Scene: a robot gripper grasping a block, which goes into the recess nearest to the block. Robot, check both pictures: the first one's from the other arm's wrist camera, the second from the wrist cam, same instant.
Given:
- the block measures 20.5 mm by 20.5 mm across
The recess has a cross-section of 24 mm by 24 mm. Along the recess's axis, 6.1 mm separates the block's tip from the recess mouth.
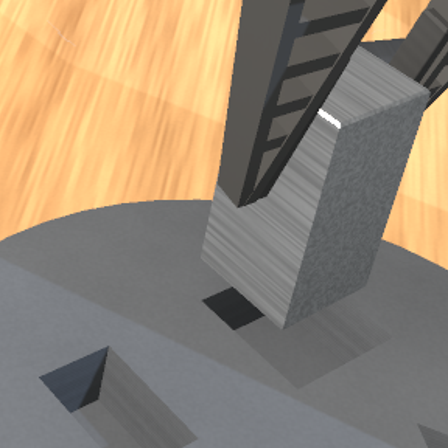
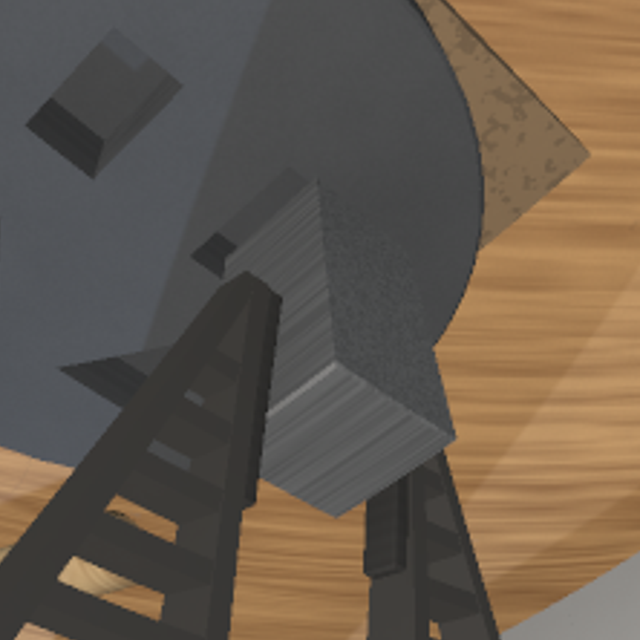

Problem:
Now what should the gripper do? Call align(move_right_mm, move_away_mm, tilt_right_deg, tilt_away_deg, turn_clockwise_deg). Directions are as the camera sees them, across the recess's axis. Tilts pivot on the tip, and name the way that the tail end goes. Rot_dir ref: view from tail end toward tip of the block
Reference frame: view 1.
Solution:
align(4.7, -3.0, 1, 2, 0)
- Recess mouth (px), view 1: (297,319)
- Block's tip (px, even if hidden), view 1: (282,273)
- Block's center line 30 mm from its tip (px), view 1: (320,133)
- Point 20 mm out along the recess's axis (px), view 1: (325,229)
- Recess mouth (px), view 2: (291,253)
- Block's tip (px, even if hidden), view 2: (317,254)
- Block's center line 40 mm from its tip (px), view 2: (335,444)
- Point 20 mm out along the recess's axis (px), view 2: (298,333)
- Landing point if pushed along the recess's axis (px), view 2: (314,232)
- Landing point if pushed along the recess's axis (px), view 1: (274,300)

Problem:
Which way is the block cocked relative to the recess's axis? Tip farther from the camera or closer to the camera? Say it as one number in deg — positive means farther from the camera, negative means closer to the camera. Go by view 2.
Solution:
2
